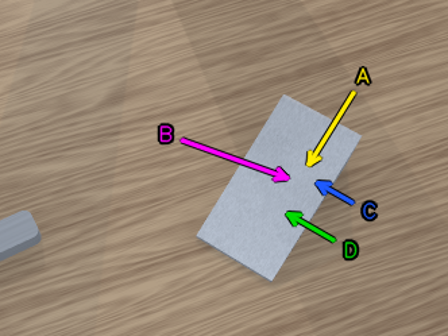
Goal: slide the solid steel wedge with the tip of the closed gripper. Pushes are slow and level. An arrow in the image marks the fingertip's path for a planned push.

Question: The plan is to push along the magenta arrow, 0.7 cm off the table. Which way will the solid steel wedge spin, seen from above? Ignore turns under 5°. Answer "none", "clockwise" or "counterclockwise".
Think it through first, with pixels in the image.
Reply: The push goes from (182, 140) to (286, 177).
In the image, it goes mostly right.
The center of mass is at (287, 174). Projected to the push's height, it's at (285, 178).
The push's line passes through the center of mass.
Pushing right, through the center of mass, slides it with almost no turn.
Answer: none
